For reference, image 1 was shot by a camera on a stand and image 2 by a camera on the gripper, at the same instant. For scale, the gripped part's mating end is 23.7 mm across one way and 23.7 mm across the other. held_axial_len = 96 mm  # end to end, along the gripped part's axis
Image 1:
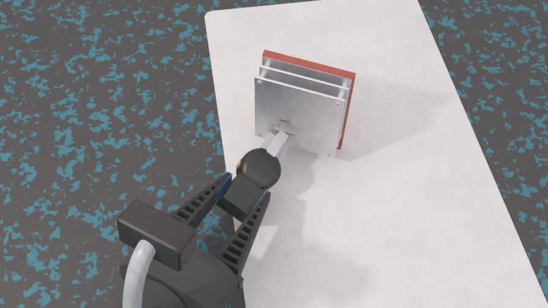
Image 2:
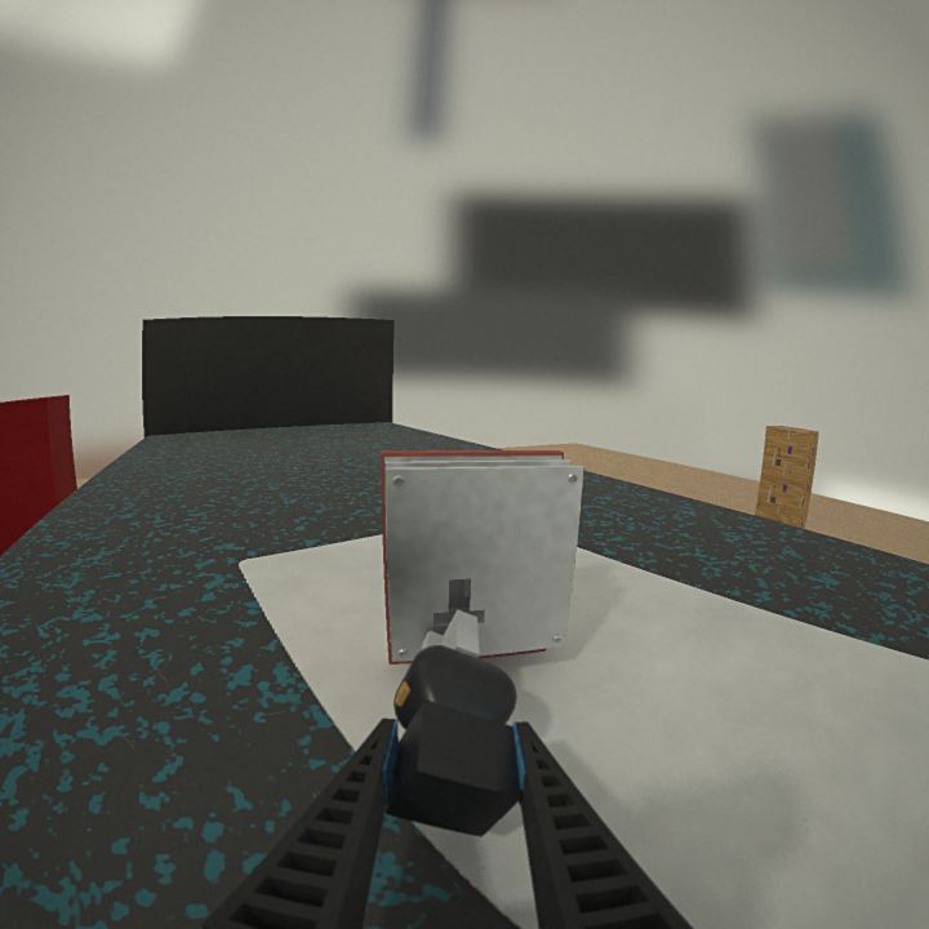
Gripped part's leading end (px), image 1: (280, 136)
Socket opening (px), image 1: (284, 126)
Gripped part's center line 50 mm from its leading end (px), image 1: (256, 173)
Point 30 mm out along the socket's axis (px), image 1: (275, 149)
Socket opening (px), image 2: (459, 602)
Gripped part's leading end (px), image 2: (456, 631)
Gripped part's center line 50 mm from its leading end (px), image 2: (454, 705)
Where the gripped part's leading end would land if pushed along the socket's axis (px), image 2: (454, 626)
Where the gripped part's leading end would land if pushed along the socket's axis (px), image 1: (282, 133)

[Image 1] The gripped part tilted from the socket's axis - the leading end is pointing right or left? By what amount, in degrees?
Right, 10°

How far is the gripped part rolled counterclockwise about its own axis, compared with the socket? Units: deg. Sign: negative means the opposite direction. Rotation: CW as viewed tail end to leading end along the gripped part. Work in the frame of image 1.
-23

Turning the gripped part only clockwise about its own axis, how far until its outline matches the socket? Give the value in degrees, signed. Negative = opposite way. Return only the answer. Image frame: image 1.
-23

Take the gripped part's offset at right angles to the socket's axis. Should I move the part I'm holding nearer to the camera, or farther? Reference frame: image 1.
I should move it nearer.

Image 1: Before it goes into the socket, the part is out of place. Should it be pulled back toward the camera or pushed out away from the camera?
Pulled back

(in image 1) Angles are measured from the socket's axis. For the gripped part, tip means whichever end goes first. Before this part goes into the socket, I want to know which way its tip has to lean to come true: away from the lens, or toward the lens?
Away from the lens

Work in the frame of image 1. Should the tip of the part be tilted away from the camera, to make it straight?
Yes
